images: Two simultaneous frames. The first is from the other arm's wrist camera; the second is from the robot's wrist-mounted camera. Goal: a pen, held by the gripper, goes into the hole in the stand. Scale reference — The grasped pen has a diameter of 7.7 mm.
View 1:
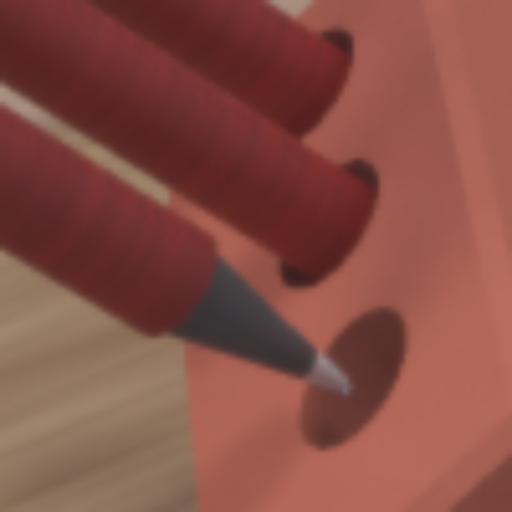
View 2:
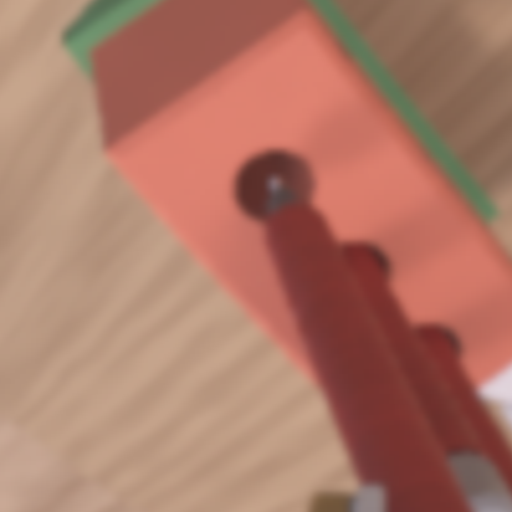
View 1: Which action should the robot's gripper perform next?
It's lined up and straight, so slide it straight in.
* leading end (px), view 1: (347, 388)
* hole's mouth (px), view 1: (353, 377)
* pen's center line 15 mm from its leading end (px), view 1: (177, 284)
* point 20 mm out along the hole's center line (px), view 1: (124, 238)
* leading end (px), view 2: (274, 181)
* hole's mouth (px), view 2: (274, 187)
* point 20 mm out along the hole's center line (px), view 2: (304, 256)
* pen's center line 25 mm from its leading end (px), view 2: (312, 270)
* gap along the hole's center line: 0.2 mm
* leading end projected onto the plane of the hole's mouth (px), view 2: (274, 180)
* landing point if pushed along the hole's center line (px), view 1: (348, 389)
